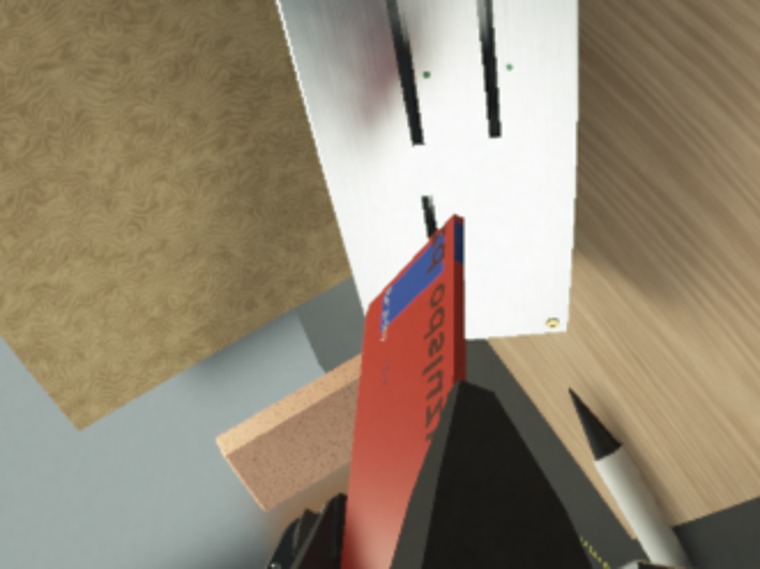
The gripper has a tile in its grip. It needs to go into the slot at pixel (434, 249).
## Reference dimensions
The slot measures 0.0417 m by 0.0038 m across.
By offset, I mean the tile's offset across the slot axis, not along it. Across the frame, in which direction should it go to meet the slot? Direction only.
right

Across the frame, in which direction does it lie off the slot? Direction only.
left

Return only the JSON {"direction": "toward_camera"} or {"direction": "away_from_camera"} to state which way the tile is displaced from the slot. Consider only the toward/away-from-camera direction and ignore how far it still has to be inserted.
{"direction": "toward_camera"}

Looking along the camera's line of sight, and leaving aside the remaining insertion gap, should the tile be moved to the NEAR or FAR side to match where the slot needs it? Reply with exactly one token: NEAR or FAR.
FAR

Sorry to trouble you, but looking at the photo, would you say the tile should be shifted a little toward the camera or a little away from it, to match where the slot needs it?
away

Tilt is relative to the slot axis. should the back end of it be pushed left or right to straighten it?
right

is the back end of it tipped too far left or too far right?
left

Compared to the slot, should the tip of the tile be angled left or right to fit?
Left.

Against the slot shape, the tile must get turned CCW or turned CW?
CCW

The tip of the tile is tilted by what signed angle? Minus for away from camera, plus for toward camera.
+5°
